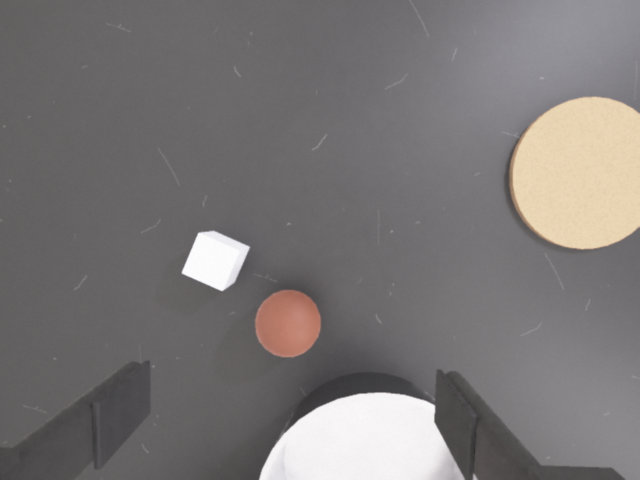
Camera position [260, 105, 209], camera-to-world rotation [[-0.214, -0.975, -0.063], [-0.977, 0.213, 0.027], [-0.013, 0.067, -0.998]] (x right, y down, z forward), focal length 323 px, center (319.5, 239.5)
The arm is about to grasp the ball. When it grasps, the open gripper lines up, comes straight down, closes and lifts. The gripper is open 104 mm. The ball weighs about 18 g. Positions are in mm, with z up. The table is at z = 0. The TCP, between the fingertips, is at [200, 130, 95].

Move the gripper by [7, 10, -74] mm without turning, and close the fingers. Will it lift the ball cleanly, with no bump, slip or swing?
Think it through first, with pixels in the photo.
Open fingertips: [199, 314] and [373, 319]
Their height above the table: 21 mm
Way in: clear.
The fingers overlap it by 18 mm from their tips.
Width at the pads: 38 mm
Once gripped, the pads press on it about 10° from head-on.
Weight: about 18 g
Center of mass: [288, 322], 4 mm horizontally from the middle of where it's gripped
The pads can hold that.
Answer: Yes.

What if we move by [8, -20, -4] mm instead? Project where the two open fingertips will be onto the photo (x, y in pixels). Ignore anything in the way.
[203, 351] and [479, 359]

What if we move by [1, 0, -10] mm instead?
[163, 371] and [425, 379]
